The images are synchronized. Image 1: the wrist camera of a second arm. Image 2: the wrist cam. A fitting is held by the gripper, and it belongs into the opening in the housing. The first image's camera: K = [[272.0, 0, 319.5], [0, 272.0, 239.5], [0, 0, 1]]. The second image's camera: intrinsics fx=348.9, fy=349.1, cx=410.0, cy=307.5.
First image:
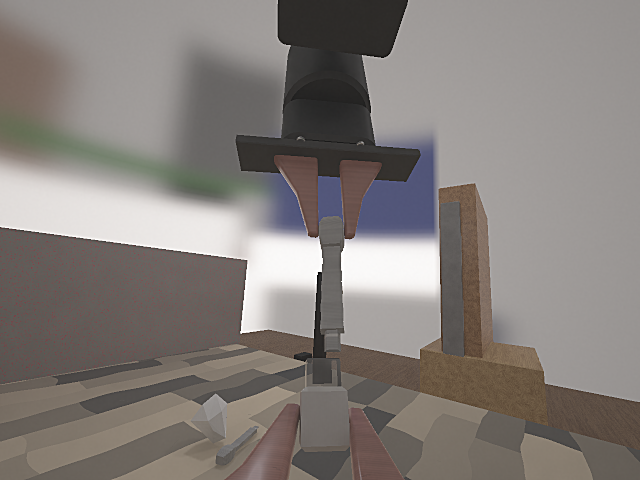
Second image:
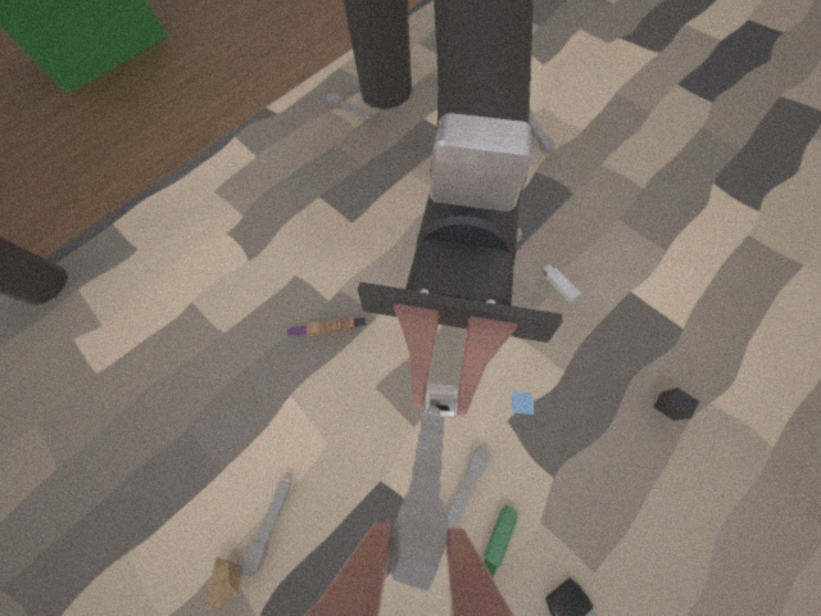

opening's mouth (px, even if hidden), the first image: (322, 359)
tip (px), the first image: (332, 350)
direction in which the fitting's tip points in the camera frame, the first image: [-0.03, 0.69, -0.73]
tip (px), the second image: (434, 408)
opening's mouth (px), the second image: (442, 407)
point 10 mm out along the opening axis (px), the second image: (443, 414)
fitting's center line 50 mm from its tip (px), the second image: (422, 506)
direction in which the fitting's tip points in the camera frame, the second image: [0.13, -0.25, 0.96]
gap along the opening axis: 3 mm
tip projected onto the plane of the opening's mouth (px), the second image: (434, 407)
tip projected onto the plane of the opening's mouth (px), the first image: (332, 359)

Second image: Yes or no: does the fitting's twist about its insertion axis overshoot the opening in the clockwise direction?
Yes

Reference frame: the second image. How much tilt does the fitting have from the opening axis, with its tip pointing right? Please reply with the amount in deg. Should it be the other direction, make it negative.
6

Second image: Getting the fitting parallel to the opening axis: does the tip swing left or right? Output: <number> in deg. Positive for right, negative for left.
-6

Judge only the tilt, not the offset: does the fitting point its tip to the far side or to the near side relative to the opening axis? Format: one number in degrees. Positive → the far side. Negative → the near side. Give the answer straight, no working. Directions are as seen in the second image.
-15

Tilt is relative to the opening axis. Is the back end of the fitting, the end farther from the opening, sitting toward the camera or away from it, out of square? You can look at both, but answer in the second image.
Away from it

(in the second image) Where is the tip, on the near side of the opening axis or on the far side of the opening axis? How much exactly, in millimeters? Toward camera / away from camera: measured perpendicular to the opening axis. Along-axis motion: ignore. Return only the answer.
near side, 1 mm

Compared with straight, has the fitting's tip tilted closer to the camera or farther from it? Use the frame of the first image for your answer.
Closer to the camera.
